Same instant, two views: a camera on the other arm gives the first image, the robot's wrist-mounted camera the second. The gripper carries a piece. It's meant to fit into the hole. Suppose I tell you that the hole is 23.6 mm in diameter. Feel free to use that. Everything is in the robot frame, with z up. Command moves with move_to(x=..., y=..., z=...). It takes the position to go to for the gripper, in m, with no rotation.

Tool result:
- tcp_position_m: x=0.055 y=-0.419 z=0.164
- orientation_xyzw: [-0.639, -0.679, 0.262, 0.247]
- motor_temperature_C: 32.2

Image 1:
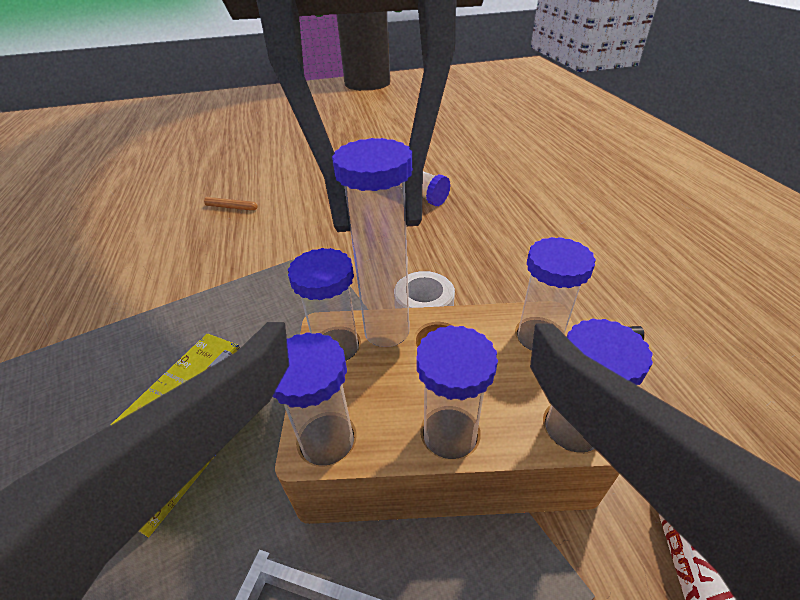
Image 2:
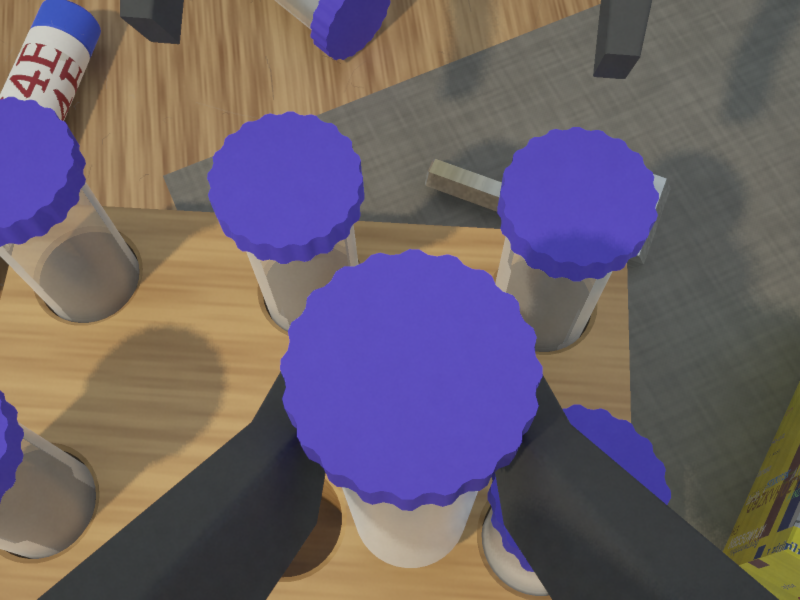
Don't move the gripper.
move_to(x=0.055, y=-0.419, z=0.164)
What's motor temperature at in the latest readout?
32.2 C
